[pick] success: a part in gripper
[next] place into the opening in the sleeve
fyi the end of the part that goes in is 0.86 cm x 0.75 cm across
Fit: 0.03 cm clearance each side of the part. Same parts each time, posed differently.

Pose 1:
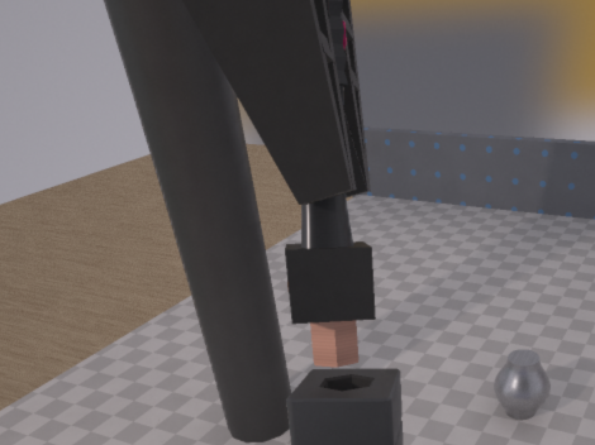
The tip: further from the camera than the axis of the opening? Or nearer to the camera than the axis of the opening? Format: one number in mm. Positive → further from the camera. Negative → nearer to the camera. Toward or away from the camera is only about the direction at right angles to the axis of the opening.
0

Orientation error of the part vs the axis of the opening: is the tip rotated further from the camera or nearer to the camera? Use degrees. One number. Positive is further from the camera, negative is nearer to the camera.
0

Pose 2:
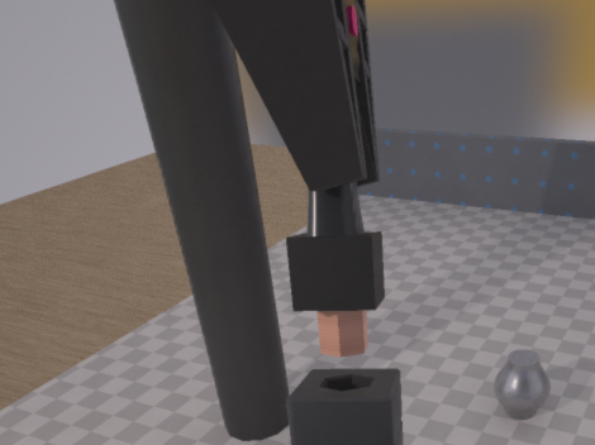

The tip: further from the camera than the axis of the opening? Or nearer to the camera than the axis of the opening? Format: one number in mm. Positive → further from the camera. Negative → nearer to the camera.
0

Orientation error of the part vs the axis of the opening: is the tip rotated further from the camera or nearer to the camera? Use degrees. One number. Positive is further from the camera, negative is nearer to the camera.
0

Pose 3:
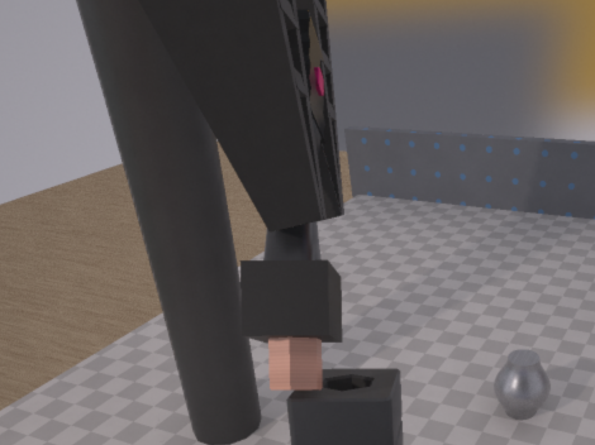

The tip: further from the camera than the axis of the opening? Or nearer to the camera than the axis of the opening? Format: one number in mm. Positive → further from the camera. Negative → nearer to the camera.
-7

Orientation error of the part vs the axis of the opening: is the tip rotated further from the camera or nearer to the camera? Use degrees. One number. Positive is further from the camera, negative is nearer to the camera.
-17

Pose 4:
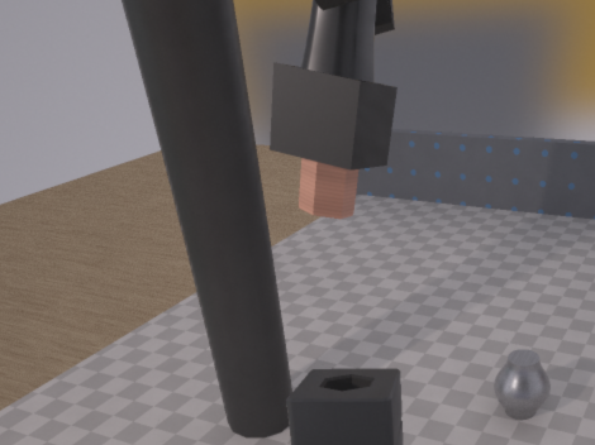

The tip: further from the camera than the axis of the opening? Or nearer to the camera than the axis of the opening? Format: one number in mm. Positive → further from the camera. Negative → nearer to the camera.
0

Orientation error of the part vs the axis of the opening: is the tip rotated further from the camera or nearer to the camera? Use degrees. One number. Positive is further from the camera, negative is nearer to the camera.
+11

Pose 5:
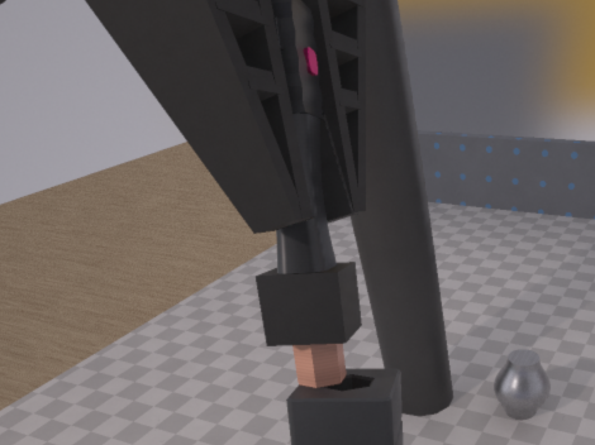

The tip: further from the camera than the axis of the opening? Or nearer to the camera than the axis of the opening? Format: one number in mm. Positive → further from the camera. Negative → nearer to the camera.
+1

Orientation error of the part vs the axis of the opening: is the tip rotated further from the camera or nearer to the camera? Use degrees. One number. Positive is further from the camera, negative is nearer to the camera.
+1

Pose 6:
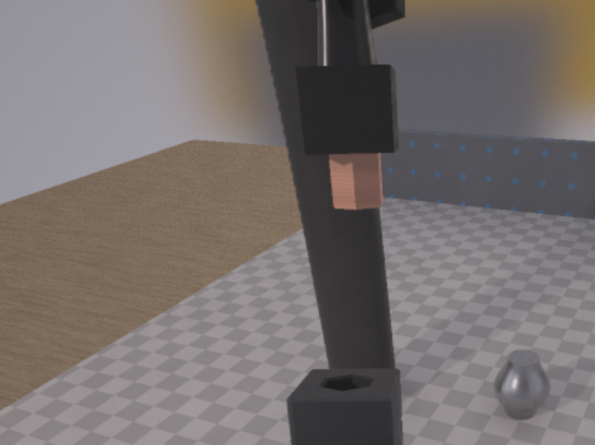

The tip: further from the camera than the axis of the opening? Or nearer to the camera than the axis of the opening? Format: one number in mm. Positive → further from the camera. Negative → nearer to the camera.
+1

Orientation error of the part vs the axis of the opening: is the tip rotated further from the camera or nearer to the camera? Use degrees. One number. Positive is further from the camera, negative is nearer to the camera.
+7

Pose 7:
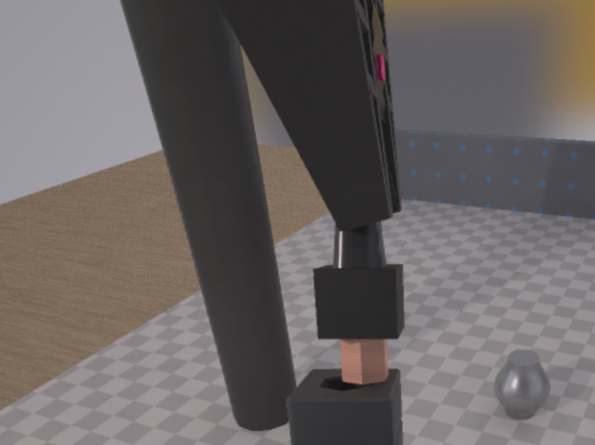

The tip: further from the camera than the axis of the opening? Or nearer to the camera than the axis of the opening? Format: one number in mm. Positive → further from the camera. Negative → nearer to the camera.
0

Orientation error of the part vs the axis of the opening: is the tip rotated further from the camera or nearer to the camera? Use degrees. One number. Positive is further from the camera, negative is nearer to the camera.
-3
